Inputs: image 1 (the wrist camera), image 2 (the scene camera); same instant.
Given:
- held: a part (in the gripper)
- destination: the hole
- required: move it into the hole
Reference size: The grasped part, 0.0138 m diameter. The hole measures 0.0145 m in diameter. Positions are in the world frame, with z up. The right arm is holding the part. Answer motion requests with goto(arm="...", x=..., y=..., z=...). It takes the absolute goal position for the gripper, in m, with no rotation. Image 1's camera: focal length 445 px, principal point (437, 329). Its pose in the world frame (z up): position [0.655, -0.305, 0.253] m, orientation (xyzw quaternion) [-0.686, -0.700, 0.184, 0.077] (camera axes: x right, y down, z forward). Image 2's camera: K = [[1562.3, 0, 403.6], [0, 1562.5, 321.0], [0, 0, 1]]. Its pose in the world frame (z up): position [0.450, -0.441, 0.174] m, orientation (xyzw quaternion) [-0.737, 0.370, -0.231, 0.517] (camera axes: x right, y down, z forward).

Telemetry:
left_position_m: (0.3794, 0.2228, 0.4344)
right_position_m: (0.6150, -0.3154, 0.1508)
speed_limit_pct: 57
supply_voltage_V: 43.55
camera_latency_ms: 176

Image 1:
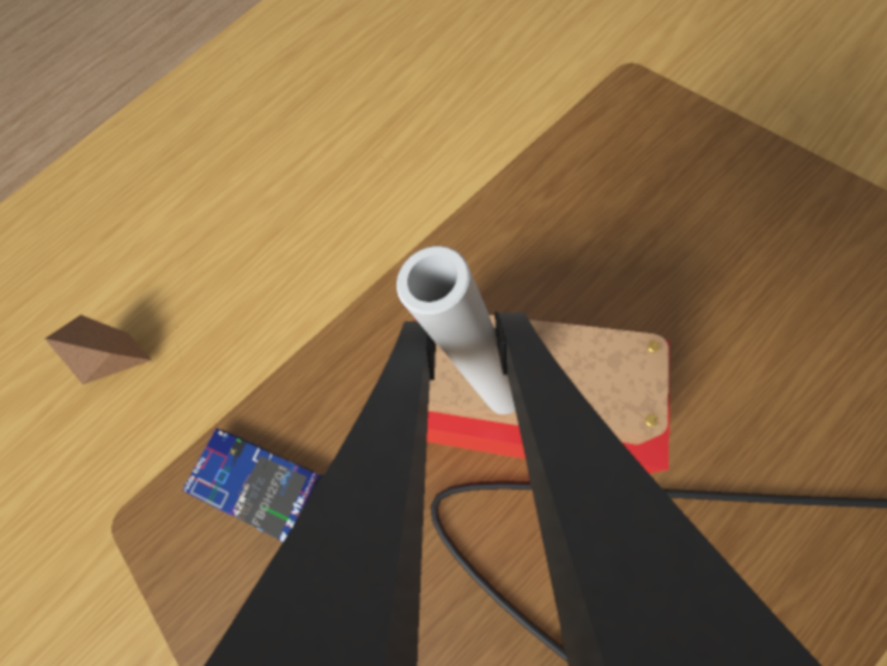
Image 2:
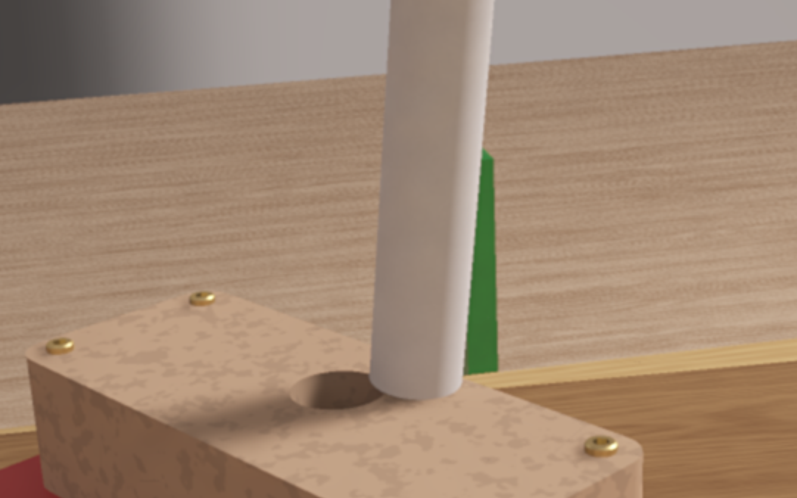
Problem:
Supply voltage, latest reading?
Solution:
43.55 V
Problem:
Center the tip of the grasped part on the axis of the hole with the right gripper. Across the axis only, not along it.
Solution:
goto(arm="right", x=0.6070, y=-0.3070, z=0.1508)
